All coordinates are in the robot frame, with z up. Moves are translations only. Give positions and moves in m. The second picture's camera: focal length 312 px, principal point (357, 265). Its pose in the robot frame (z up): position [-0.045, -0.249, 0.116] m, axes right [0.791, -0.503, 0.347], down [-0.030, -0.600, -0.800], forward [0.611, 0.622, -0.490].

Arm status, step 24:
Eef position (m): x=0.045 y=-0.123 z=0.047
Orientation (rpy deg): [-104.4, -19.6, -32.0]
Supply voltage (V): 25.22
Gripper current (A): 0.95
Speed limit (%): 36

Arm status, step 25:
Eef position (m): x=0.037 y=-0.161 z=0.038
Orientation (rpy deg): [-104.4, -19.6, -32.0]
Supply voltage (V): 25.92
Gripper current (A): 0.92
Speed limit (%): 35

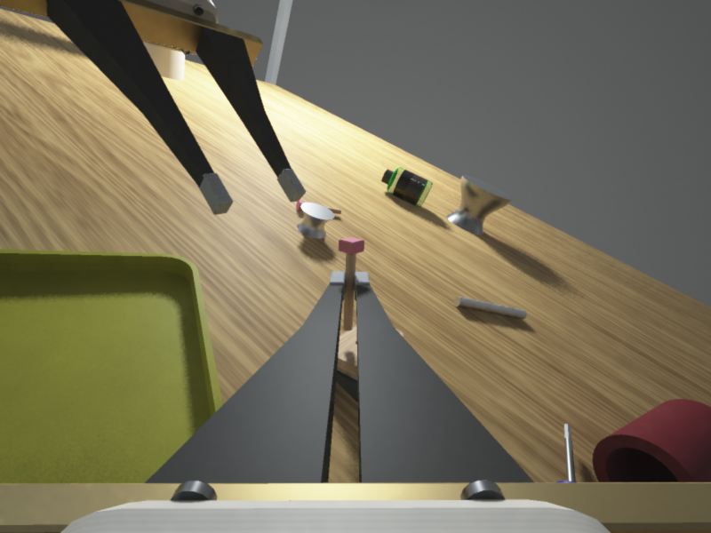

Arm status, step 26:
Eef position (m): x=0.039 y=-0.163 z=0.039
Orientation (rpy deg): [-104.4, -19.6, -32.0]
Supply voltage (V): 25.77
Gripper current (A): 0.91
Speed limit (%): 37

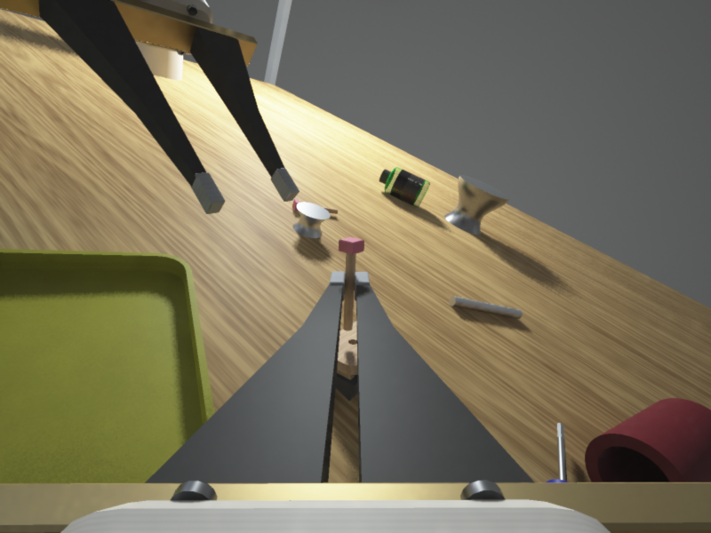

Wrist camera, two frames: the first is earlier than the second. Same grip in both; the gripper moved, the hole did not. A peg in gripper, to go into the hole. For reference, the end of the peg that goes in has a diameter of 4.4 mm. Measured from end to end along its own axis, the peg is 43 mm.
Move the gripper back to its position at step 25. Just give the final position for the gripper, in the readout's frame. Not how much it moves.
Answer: x=0.037 y=-0.161 z=0.038
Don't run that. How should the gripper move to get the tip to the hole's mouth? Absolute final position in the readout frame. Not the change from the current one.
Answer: x=0.043 y=-0.166 z=0.032
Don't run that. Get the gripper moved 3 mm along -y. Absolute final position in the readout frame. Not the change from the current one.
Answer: x=0.039 y=-0.166 z=0.039
